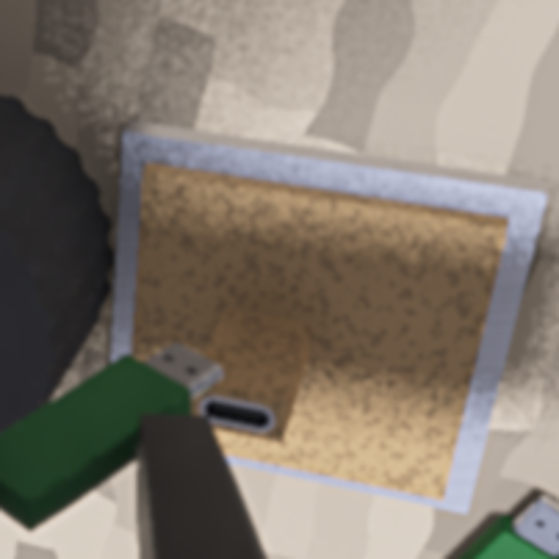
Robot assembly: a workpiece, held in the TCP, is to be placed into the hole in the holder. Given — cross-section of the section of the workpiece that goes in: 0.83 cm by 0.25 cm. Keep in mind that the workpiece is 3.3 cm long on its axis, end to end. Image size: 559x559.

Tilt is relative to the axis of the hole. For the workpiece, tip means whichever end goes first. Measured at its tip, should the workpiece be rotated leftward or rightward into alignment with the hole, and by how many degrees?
Leftward, 26°

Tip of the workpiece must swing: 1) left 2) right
1

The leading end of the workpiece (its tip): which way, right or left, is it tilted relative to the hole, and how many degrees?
Right, 26°

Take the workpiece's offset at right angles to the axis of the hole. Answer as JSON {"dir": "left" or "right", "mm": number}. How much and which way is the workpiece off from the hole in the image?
{"dir": "left", "mm": 7.0}

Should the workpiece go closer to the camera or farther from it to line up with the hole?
Farther

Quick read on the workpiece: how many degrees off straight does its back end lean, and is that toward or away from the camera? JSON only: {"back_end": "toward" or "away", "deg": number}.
{"back_end": "away", "deg": 13}

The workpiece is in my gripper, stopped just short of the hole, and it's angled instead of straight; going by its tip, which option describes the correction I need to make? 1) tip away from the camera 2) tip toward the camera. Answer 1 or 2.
1

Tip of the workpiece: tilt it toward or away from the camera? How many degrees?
Away, 13°
